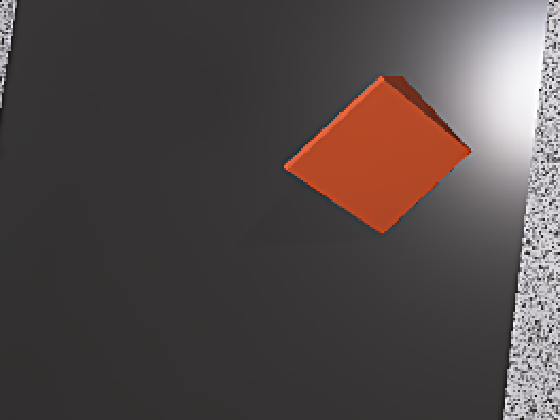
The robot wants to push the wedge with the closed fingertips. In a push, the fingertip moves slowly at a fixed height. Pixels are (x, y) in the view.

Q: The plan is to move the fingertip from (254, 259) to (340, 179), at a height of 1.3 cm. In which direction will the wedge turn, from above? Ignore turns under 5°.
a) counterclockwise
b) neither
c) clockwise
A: b
